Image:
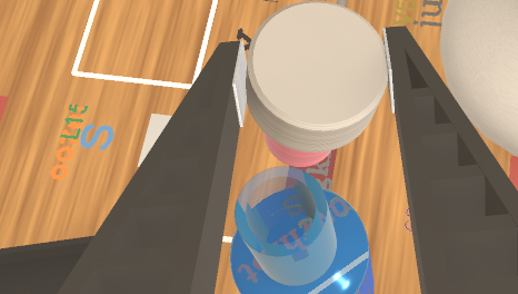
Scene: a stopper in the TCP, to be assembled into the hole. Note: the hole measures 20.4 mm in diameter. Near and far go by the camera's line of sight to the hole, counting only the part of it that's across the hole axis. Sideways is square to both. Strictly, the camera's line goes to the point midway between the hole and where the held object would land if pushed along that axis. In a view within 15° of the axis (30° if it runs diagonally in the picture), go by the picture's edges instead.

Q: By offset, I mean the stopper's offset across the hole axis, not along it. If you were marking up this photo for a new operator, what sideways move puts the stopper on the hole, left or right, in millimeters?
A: Left, 12 mm
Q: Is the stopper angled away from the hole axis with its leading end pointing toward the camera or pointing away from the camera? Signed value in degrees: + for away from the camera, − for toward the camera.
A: 6
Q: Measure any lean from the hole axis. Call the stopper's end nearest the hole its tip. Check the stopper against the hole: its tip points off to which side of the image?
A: Left
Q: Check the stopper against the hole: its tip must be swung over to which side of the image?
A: Right
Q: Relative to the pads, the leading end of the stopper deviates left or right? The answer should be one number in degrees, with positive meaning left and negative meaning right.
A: 11
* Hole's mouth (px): (280, 209)
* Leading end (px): (300, 132)
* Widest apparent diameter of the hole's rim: 71 px
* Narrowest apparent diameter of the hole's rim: 66 px
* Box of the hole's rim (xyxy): [246, 176, 315, 244]
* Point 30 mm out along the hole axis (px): (265, 176)
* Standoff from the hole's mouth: 50 mm
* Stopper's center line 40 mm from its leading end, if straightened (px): (278, 58)
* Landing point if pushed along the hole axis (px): (318, 195)
